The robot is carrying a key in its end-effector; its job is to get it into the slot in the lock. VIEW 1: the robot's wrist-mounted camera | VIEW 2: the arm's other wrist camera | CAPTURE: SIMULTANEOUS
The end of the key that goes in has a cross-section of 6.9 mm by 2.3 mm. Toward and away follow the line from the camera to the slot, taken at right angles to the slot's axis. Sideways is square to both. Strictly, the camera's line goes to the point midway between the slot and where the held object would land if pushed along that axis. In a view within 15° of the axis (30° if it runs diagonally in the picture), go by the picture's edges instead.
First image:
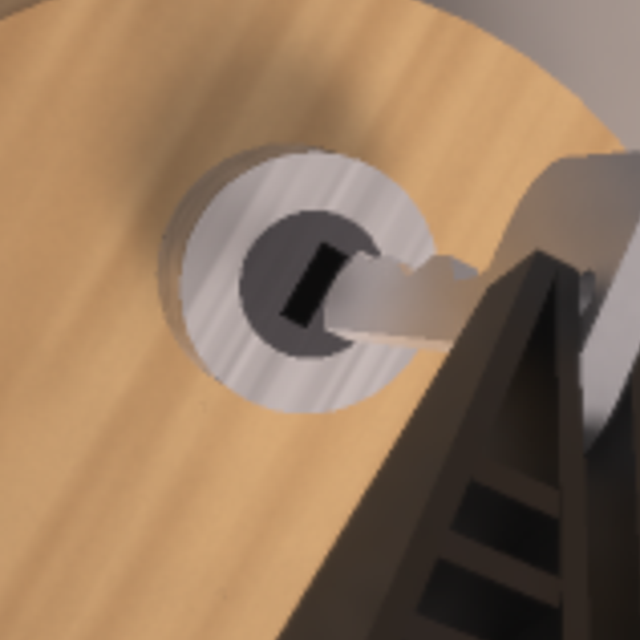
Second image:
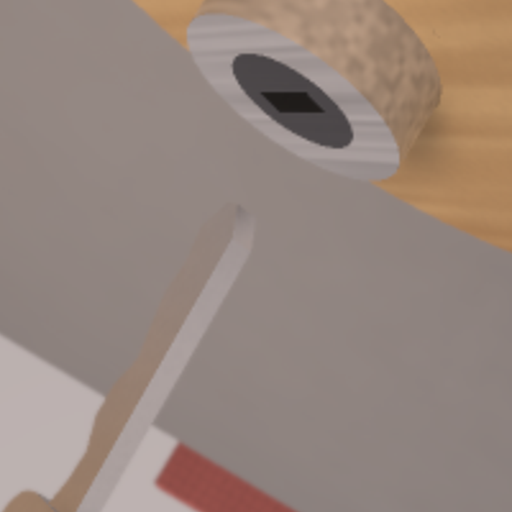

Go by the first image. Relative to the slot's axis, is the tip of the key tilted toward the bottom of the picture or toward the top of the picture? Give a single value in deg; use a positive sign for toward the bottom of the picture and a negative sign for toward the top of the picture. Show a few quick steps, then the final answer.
Tip at (343, 294)
50 mm back along its center line: (604, 311)
If it were straight, that would be at (621, 427)
The difference has a component of 96.9 px toward the top of the picture
At about 16.15 px/mm, that's 96.9 / 16.15 = 6.0 mm
Its tail end leans asin(6.0 / 50) = 7° that way, so its tip points toward the bottom of the picture
So: +7

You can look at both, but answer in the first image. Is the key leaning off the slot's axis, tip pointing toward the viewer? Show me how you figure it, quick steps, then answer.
If it were straight, the key would be seen about 22° from end-on
It's seen about 18° from end-on
Its tail end leans 22 - 18 = 4° toward the viewer, so its tip points away from the viewer
So: No

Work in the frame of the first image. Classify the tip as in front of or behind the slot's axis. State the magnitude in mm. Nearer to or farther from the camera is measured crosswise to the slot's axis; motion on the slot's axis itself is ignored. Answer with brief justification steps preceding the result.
The first image: tip at (343, 294), slot at (314, 284)
The second image: tip at (241, 209), slot at (292, 102)
Let g be the gap along the axis, d the offset away from the first image's camera, and s the offset downward in the first image
s ≈ -0.3 mm
In the first image it looks 2.4 mm out along the axis: 0.36 g + 0.93 d = 2.4
In the second image it looks 10.0 mm out along the axis: 0.94 g - 0.15 d - 0.31 s = 10.0
Solving: g = 10.3 mm, d = -1.4 mm
So: 1.4 mm in front

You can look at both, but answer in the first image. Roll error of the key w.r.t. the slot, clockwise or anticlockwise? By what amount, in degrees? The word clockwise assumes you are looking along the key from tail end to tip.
3 degrees anticlockwise
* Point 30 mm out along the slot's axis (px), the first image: (449, 350)
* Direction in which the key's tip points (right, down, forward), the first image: [-0.53, -0.08, 0.85]
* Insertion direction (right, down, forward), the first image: [-0.54, -0.22, 0.81]
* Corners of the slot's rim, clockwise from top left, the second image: (260, 92), (306, 91), (325, 112), (279, 111)
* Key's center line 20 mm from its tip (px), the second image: (132, 401)
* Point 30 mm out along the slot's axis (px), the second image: (120, 386)
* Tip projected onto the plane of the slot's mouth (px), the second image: (300, 112)
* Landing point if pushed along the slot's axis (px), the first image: (301, 274)

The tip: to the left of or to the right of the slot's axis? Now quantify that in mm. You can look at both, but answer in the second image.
1.1 mm right

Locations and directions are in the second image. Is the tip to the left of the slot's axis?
No

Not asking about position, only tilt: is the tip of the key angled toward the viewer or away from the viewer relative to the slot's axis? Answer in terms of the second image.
Toward

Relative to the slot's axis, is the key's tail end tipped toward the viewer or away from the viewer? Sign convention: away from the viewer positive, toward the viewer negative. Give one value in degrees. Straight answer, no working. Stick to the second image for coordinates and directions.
+8
